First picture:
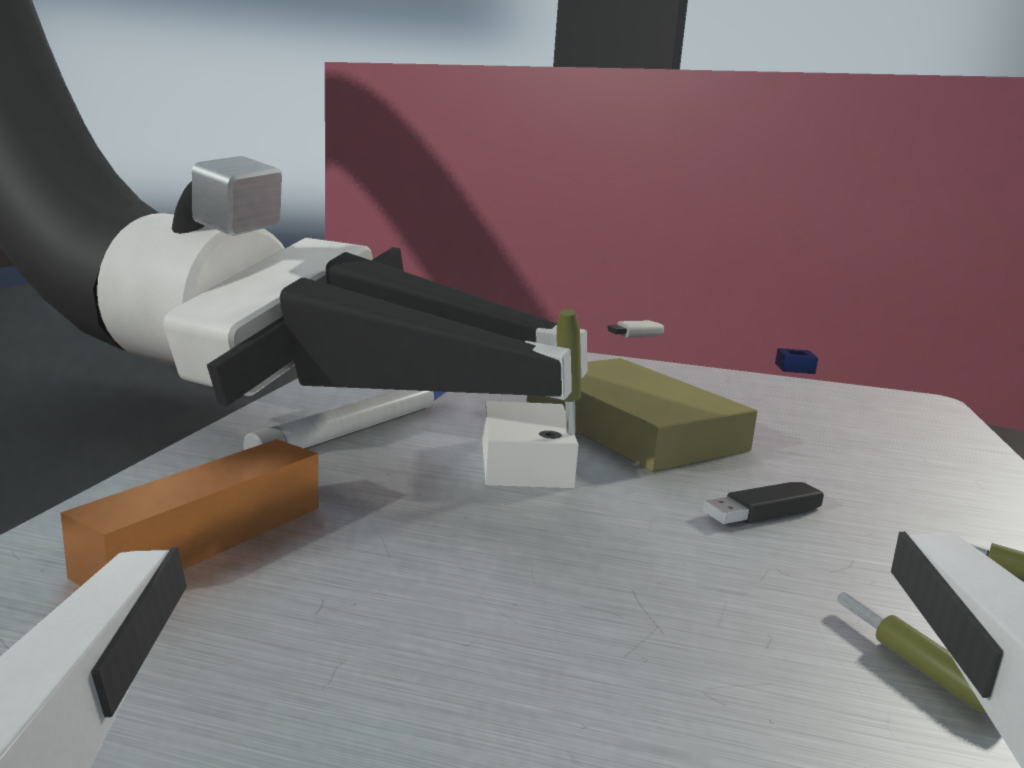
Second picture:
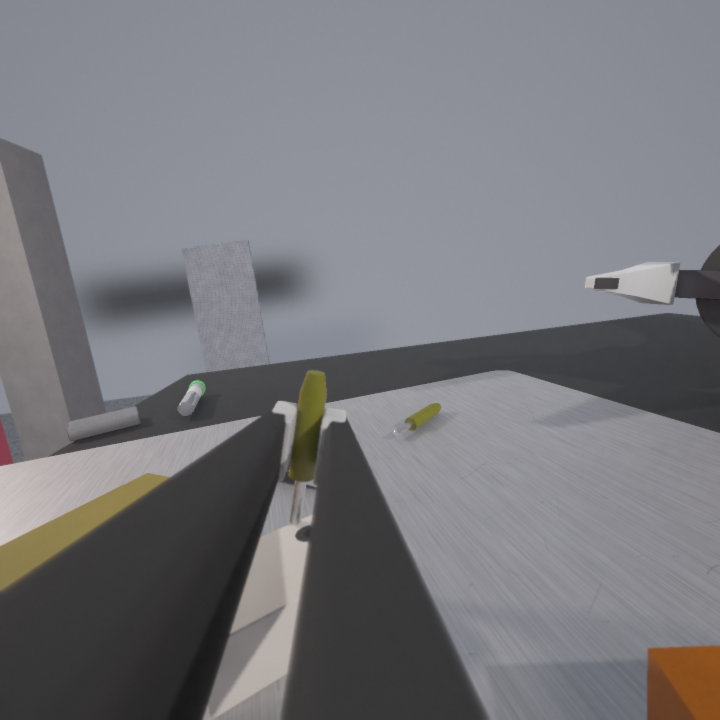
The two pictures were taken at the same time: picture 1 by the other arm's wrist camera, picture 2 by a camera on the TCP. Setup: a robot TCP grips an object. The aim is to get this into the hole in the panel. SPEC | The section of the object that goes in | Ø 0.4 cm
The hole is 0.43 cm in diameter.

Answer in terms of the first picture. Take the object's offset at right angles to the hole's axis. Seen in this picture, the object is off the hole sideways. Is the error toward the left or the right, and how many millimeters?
Toward the right, 8.4 mm

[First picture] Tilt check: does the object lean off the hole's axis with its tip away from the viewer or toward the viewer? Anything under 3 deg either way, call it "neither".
away

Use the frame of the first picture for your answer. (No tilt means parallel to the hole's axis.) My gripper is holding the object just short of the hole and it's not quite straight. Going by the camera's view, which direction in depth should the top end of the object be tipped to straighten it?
Away from the camera

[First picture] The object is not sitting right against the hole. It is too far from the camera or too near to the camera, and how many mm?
Too far from the camera, by 2.8 mm.

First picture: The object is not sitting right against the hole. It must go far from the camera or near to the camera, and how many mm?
Near to the camera, by 2.8 mm.
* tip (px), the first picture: (571, 432)
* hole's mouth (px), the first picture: (550, 434)
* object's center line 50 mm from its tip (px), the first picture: (567, 324)
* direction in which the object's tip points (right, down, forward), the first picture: [0.06, 0.86, 0.51]
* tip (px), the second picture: (295, 522)
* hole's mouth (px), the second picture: (309, 533)
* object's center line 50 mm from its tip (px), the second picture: (314, 387)
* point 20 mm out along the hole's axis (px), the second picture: (300, 478)
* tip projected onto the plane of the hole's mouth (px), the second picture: (295, 523)
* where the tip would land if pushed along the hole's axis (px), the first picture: (570, 434)
